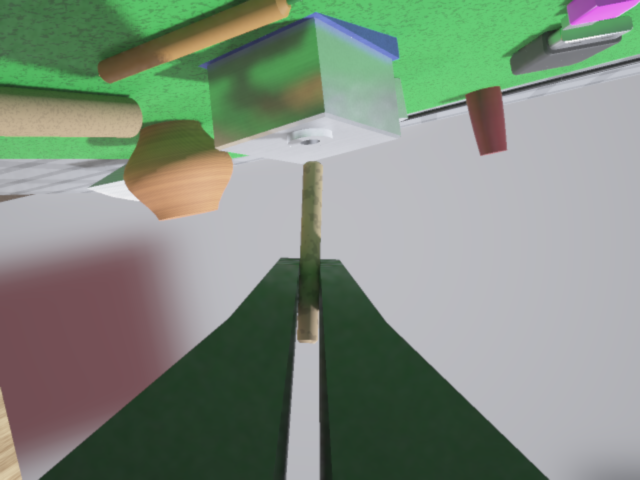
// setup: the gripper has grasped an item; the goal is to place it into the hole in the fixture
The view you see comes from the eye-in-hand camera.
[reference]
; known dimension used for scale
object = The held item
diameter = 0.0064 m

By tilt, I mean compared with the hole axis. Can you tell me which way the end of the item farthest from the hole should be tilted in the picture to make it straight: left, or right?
Right
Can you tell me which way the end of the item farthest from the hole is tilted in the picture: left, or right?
Left
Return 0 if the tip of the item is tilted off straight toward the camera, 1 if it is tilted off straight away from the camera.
1
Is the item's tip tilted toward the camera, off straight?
No.
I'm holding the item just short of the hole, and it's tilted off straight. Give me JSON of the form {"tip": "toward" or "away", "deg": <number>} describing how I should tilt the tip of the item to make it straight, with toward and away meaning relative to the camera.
{"tip": "toward", "deg": 7}
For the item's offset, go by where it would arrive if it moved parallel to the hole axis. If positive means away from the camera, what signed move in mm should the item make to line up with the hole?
+2.4 mm
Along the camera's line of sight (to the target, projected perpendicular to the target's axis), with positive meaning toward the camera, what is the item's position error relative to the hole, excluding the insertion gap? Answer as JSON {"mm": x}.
{"mm": 2.4}
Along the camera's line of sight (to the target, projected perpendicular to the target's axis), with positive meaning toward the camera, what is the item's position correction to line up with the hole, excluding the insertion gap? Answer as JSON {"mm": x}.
{"mm": -2.4}
